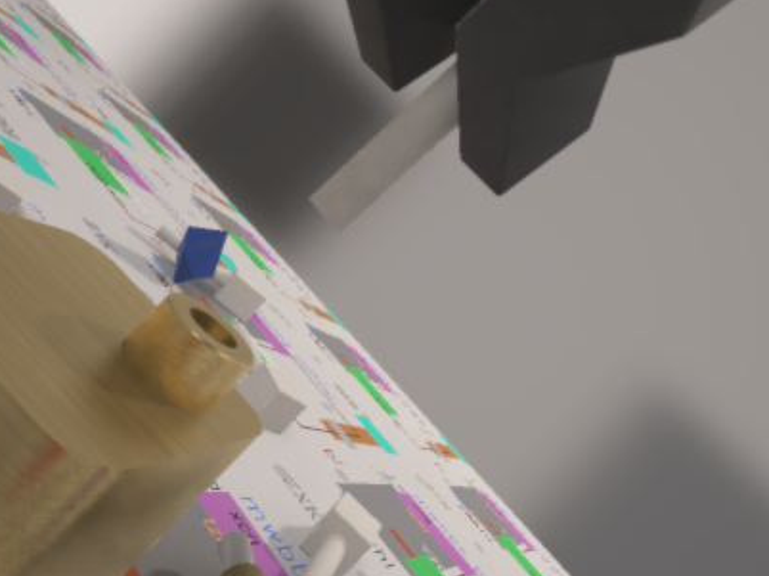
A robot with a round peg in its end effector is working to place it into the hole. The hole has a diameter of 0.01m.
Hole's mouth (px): [213, 327]
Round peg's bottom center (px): [326, 215]
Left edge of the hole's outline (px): [190, 308]
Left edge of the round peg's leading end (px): [309, 198]
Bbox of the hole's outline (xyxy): [189, 307, 237, 348]
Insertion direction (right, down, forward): [-0.70, 0.72, 0.00]
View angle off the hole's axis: 74.3 degrees
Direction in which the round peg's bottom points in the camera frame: [-0.73, 0.68, 0.02]
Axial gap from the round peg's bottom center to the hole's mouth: 27.3 mm
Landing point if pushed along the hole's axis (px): [207, 338]
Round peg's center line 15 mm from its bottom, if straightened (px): [391, 148]
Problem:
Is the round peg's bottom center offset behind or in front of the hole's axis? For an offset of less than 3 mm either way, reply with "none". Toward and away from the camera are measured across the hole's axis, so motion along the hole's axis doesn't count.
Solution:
In front
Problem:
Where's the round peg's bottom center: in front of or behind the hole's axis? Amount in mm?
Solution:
6.9 mm in front
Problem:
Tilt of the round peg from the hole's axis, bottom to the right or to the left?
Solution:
Left
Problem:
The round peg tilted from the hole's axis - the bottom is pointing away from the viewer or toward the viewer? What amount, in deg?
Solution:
1.6 degrees away
